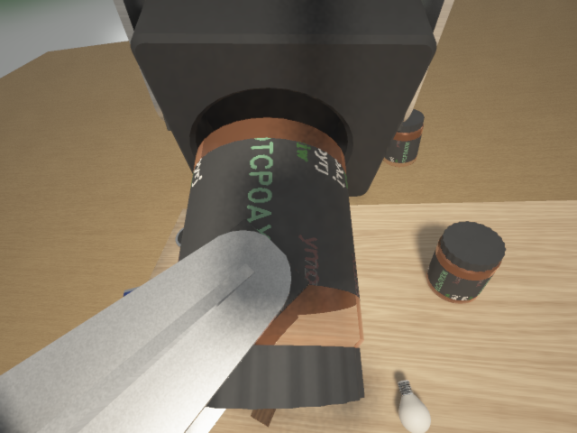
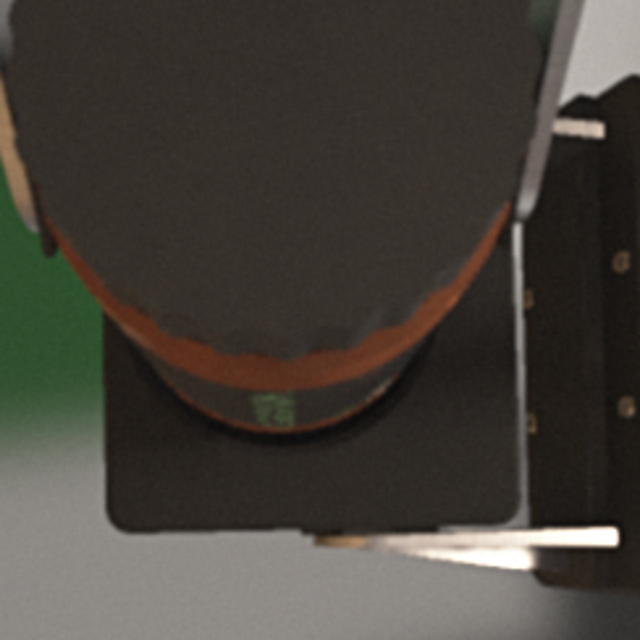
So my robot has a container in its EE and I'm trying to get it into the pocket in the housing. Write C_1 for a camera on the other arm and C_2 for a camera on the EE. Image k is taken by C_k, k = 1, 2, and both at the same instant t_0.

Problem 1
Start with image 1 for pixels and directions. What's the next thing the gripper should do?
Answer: It's lined up and straight, so push it straight in.
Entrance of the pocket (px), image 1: (272, 154)
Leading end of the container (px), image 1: (271, 167)
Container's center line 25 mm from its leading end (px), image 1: (270, 222)
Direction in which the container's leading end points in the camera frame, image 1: [0.00, -0.90, 0.44]
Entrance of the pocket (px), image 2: (280, 293)
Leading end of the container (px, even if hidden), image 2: (279, 283)
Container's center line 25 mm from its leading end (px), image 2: (278, 242)
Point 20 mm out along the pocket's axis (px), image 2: (279, 265)
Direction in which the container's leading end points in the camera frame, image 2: [-0.02, 0.03, 1.00]
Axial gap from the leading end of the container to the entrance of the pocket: 7 mm
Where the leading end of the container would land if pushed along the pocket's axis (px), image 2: (279, 292)
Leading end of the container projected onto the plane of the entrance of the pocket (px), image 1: (271, 154)
